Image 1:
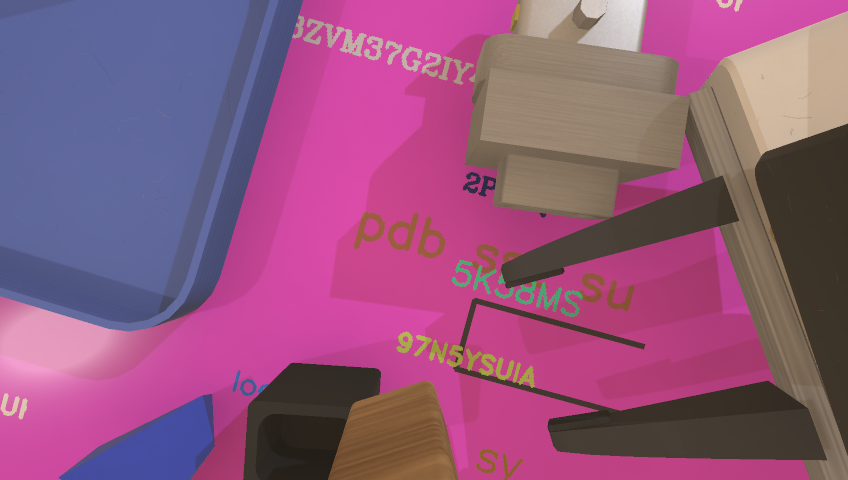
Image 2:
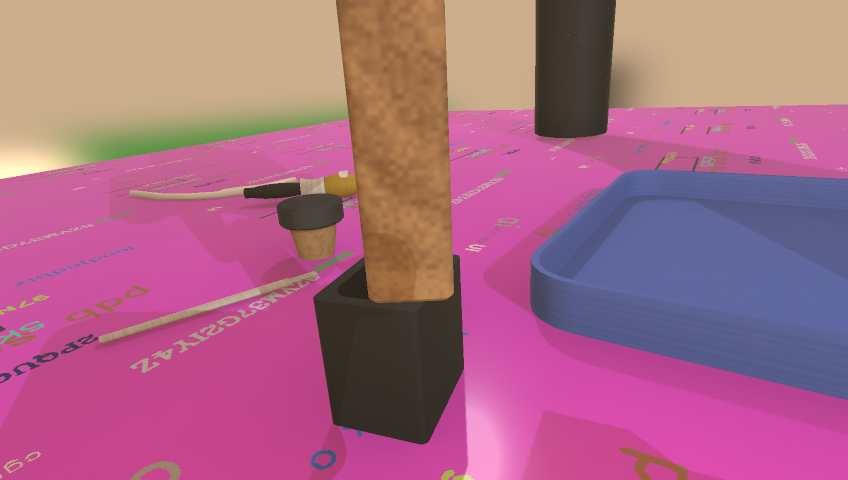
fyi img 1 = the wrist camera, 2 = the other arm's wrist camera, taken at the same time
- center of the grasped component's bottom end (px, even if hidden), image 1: [398, 417]
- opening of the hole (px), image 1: [305, 451]
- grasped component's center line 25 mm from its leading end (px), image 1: [397, 473]
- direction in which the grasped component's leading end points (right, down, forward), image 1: [-0.05, 0.01, 1.00]
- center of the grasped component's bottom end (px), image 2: [412, 275]
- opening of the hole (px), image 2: [392, 275]
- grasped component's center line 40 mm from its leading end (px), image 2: [395, 23]
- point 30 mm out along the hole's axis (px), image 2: [380, 150]
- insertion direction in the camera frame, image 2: [0.06, 0.94, 0.34]
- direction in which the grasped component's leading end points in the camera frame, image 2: [0.05, 0.92, 0.38]
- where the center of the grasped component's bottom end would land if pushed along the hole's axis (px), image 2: [417, 335]
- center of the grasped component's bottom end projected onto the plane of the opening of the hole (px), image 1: [401, 397]
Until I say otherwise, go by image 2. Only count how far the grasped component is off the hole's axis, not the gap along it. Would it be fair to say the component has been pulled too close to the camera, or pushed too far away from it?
pulled
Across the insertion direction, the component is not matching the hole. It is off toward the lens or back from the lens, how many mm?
Toward the lens, 28.8 mm.
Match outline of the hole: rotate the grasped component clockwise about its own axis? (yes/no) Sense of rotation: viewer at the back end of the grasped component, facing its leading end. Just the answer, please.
yes
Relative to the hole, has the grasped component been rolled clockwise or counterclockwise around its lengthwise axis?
counterclockwise
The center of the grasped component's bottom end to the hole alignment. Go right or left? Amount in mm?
left, 4.2 mm
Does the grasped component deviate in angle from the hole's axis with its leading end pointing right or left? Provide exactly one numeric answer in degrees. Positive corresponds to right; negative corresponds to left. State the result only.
0
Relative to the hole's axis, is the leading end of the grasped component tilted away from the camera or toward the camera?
away
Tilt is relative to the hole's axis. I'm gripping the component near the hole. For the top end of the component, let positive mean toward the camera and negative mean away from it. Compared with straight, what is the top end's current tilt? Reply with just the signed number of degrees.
3
